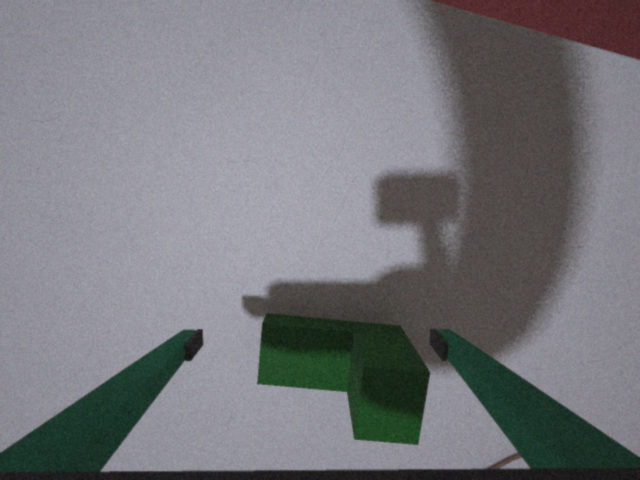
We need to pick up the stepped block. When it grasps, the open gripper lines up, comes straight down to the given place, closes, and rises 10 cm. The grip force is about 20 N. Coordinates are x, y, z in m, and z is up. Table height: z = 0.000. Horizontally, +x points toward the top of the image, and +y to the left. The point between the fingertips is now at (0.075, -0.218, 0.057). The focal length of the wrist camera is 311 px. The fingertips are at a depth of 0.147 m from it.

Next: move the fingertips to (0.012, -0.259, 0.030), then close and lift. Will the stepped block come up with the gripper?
No.

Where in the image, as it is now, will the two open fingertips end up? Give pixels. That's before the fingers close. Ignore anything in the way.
(295, 416) and (477, 415)

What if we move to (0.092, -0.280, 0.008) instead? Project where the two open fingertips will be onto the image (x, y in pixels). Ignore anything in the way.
(331, 274) and (502, 274)

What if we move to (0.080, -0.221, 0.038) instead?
(221, 311) and (422, 310)

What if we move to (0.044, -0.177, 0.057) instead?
(121, 395) and (341, 394)
